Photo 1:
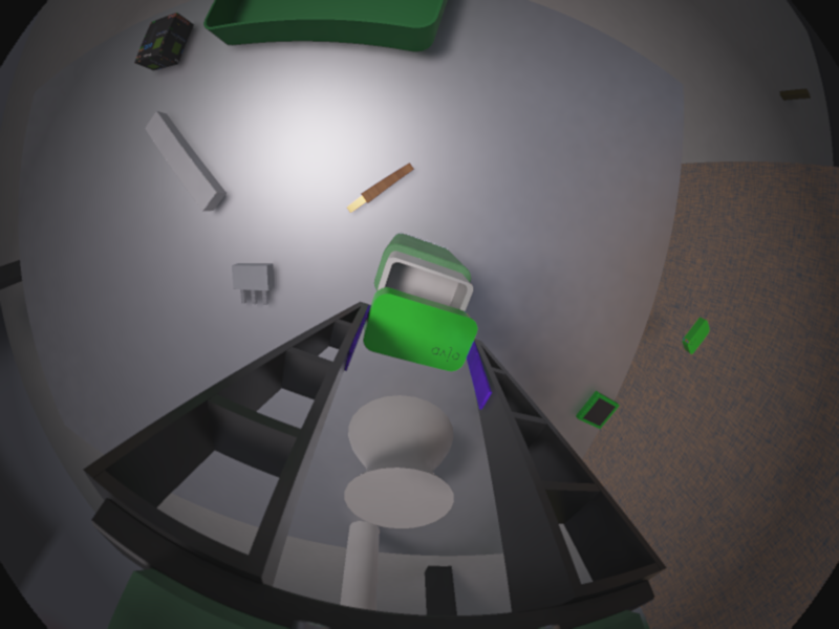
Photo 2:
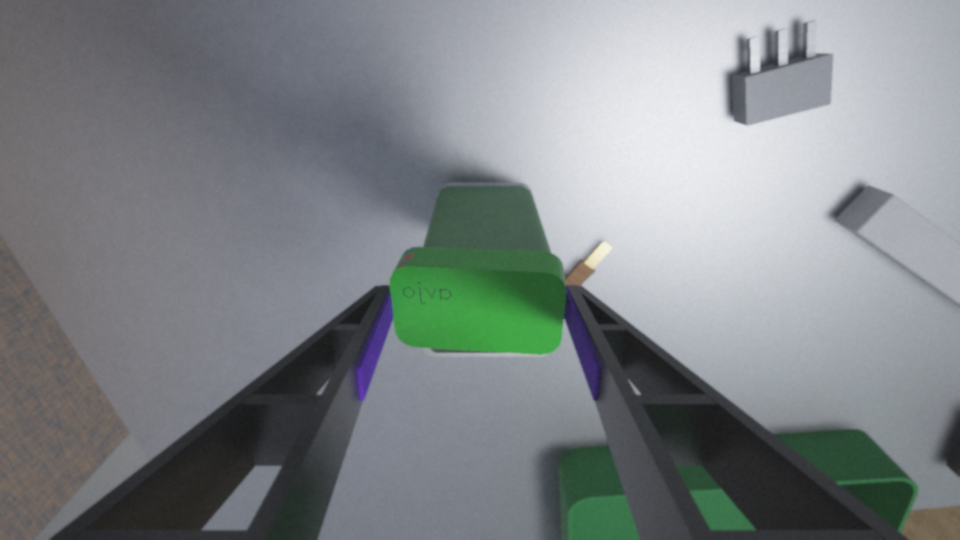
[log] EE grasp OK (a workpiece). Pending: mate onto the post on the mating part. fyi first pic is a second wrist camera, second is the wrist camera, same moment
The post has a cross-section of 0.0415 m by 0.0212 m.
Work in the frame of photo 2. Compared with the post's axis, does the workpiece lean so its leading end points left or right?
Right
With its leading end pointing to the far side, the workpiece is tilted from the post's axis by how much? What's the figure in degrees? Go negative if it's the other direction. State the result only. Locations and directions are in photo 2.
-3
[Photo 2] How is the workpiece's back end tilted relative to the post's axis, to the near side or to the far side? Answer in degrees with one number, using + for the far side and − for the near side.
3
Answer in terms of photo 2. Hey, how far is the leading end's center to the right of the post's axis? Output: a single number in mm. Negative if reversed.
-2
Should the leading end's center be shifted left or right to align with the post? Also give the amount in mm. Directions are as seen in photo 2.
2 mm right
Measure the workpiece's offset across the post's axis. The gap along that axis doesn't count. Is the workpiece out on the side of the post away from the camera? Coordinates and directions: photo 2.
No
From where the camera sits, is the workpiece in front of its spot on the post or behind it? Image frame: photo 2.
in front
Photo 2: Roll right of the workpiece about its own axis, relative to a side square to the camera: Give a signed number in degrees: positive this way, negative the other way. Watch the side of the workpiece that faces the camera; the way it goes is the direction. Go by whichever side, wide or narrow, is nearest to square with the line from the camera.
-9
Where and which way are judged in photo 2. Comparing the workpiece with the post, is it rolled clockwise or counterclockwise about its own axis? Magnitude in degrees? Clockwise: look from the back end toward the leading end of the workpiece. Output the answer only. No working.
0°
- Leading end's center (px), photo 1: (417, 325)
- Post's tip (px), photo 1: (424, 292)
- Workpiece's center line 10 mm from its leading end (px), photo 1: (420, 333)
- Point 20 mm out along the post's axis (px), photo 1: (427, 305)
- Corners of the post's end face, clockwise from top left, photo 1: (388, 255), (475, 285), (458, 326), (374, 299)
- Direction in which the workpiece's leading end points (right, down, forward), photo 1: [-0.14, -0.30, 0.94]
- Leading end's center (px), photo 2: (480, 289)
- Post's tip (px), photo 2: (486, 328)
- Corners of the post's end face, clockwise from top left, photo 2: (418, 298), (555, 298), (551, 356), (422, 356)
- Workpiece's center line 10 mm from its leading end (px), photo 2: (477, 308)
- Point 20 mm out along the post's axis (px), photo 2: (487, 368)
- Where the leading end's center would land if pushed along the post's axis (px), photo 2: (481, 284)
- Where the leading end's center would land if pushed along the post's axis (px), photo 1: (417, 323)
